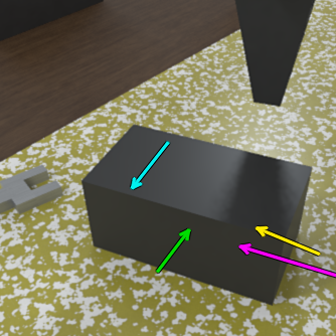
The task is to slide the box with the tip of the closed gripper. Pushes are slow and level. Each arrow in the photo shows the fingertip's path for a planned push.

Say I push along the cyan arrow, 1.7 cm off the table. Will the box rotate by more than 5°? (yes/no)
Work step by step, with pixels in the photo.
The push goes from [167, 142] to [132, 187].
In the photo, it goes mostly down.
The center of mass is at [198, 208]. Projected to the push's height, it's at [197, 219].
The push's line passes left of the center of mass.
Pushing down, left of the center of mass, turns it counterclockwise.
Answer: yes
